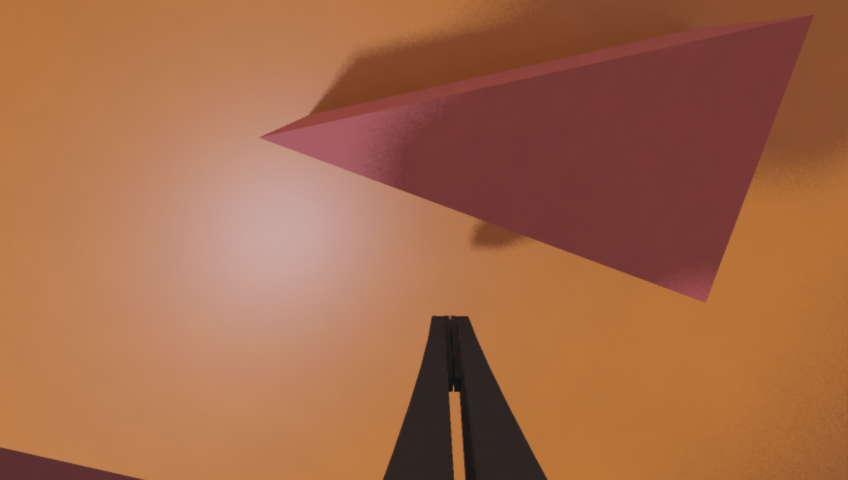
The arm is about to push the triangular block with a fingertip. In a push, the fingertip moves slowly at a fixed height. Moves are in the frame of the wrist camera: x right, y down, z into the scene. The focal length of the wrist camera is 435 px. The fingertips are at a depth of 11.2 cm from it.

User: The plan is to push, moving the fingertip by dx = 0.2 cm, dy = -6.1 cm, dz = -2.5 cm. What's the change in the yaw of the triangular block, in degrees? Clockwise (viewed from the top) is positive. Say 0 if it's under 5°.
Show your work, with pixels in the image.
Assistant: The push goes from [449, 321] to [467, 42].
In the image, it goes mostly up.
The center of mass is at [563, 146]. Projected to the push's height, it's at [575, 154].
The push's line passes left of the center of mass.
Pushing up, left of the center of mass, turns it clockwise.
Answer: 40
